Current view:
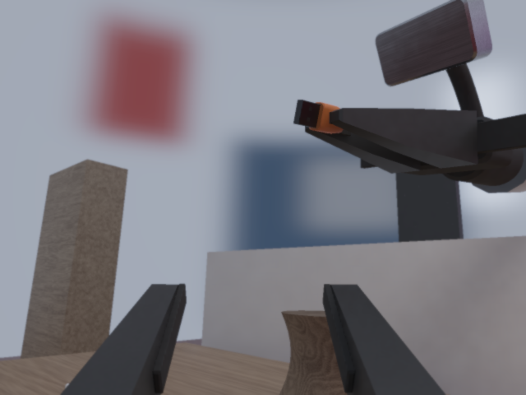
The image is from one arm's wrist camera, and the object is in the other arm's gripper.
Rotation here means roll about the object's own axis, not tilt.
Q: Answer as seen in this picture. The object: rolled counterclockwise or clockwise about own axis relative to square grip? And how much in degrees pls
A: clockwise, 15 degrees
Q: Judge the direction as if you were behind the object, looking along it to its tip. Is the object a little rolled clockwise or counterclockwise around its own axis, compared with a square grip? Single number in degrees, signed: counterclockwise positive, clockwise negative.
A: +15
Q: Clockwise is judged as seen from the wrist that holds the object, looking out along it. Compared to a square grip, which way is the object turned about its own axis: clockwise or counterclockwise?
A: counterclockwise
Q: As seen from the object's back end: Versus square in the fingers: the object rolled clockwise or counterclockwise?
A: counterclockwise
